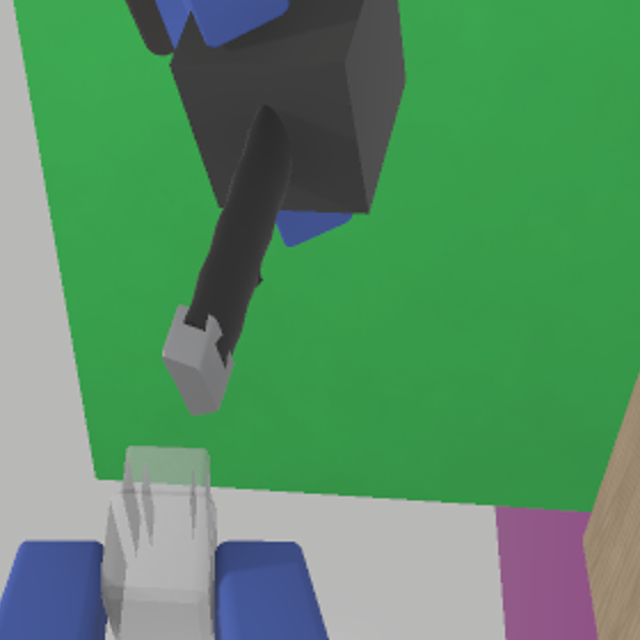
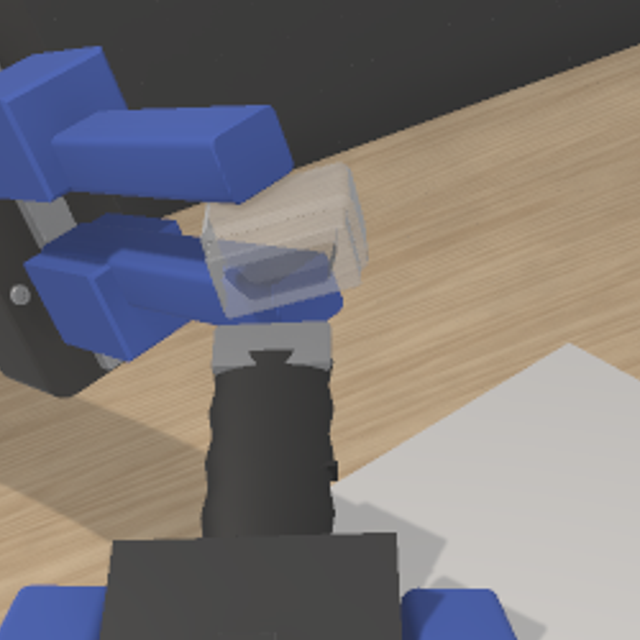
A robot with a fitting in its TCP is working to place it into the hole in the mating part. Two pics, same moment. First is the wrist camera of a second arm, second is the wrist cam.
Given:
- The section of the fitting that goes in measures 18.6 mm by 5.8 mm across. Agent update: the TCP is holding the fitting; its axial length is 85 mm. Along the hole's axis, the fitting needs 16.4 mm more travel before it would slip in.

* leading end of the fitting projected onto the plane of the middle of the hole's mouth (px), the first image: x=185, y=479
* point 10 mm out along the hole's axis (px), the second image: x=283, y=302
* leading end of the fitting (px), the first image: x=192, y=389
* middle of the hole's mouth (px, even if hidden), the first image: x=172, y=485
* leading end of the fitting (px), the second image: x=273, y=335
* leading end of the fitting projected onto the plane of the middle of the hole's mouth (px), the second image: x=275, y=287
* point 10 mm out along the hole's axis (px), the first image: x=177, y=430
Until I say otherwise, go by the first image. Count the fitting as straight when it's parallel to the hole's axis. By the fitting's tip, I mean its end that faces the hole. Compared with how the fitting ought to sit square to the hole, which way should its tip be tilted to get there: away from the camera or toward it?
Toward it
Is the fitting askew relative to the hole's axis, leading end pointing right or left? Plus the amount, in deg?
12° left
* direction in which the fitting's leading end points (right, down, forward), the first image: [-0.29, 0.89, -0.36]
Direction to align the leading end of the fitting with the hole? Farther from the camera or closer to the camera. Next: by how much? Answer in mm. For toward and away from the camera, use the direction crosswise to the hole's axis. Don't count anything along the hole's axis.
2.3 mm farther
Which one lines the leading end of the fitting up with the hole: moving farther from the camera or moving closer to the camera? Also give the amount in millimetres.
2.3 mm farther
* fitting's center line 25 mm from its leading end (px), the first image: x=234, y=263
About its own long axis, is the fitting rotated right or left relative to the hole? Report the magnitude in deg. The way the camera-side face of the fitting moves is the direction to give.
12° left
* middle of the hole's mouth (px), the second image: x=284, y=273
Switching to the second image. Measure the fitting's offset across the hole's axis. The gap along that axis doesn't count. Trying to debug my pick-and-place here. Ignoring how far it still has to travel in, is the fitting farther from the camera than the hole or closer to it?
Farther
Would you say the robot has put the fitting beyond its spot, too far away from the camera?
Yes
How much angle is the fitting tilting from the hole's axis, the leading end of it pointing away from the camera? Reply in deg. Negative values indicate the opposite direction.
-13
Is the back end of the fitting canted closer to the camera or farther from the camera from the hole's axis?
farther
